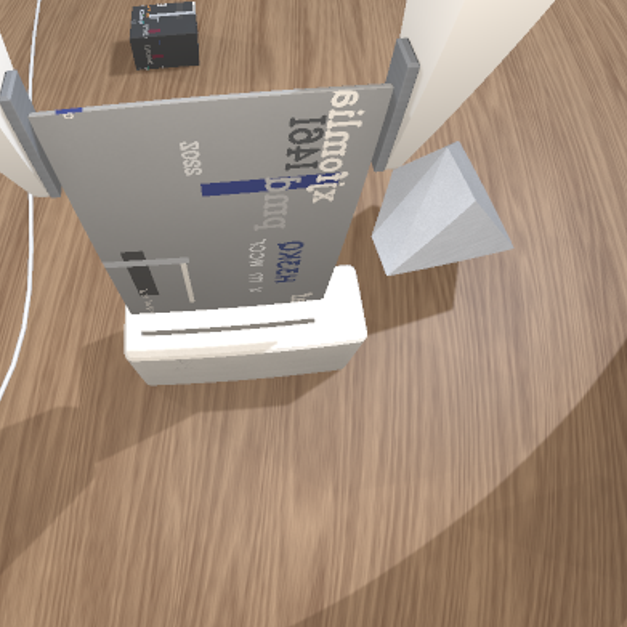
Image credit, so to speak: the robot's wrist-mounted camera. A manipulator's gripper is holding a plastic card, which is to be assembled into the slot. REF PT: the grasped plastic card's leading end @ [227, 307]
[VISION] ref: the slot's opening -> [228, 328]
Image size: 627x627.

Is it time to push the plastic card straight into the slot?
Yes. It's lined up and straight, so slide it straight in.

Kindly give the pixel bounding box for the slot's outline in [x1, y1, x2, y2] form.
[143, 318, 312, 336]

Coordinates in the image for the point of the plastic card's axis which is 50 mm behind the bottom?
[220, 220]

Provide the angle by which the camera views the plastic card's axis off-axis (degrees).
20 degrees

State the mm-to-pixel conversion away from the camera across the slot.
3.0

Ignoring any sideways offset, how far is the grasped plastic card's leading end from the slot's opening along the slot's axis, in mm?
20.0 mm

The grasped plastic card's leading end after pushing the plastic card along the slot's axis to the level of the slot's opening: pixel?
[228, 328]

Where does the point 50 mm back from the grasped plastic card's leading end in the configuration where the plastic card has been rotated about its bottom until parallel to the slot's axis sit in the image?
[220, 220]
